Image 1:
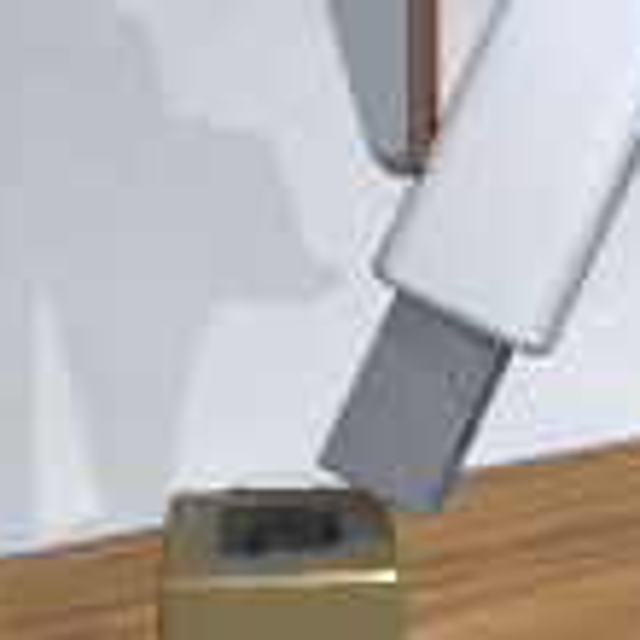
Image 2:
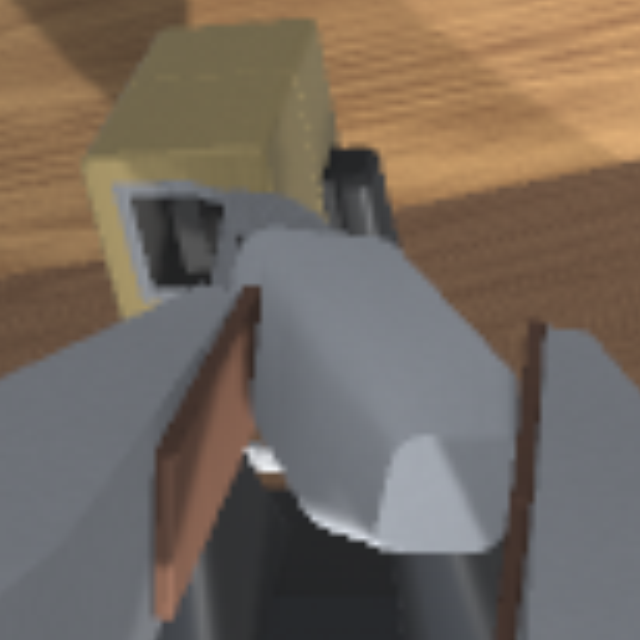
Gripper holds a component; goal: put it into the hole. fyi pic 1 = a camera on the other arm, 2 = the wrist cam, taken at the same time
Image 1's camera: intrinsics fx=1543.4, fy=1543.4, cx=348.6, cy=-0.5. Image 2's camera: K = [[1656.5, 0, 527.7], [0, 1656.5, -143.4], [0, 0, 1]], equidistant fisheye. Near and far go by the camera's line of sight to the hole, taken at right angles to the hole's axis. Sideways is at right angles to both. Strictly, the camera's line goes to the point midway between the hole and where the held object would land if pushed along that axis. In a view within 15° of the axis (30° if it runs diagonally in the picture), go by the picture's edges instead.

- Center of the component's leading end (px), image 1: [381, 488]
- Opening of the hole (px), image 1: [279, 528]
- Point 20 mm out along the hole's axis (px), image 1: [275, 215]
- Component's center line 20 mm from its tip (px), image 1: [512, 204]
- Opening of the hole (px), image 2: [188, 241]
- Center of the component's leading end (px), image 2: [265, 243]
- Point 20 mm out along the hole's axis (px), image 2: [121, 397]
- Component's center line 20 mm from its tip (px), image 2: [345, 355]
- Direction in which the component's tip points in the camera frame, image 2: [-0.39, -0.14, 0.91]
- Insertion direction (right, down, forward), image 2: [0.05, -0.31, 0.95]
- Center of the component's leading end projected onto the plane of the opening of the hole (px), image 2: [270, 229]
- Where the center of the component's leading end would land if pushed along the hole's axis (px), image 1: [381, 520]
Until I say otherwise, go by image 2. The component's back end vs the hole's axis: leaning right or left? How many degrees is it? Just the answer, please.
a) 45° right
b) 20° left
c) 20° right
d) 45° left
c
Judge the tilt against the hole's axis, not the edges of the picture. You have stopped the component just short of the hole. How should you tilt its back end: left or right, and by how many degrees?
Left, 20°
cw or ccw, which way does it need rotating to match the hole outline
ccw
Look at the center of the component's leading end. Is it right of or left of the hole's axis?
Right
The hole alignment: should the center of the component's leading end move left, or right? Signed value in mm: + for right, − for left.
-5.3
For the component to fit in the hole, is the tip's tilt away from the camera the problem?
Yes
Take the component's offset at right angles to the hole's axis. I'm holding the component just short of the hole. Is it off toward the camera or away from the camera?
It's off toward the camera.
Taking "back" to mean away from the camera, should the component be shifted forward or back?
back
